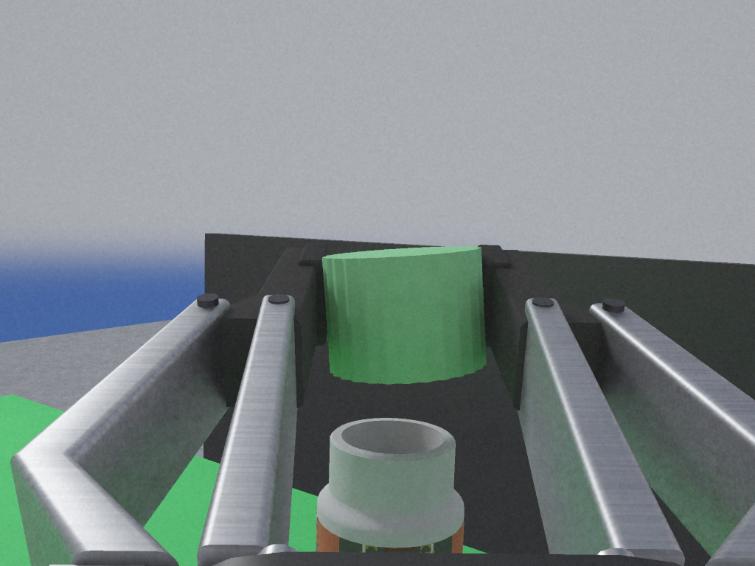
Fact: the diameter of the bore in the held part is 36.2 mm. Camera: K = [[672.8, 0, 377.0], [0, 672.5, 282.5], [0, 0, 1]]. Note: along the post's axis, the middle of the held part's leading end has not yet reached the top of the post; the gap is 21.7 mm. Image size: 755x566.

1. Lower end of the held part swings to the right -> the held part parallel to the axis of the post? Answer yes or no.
No

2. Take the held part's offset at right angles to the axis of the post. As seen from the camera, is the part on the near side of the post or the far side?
near

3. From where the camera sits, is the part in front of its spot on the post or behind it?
in front

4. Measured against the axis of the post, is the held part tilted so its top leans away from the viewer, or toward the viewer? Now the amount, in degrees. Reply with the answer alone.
0°

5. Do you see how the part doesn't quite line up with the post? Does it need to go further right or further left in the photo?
It needs to go further left.

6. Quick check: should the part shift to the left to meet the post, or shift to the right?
It should shift to the left.
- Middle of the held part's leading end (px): (407, 364)
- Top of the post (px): (392, 435)
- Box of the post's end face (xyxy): [333, 418, 452, 457]
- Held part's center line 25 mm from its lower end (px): (402, 271)
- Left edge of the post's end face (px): (333, 433)
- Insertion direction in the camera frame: [-0.03, 0.99, 0.10]
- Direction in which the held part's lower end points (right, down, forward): [0.06, 0.99, 0.09]
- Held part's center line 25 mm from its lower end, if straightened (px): (411, 270)
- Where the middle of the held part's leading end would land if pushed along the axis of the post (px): (405, 443)
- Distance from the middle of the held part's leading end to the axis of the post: 7.0 mm
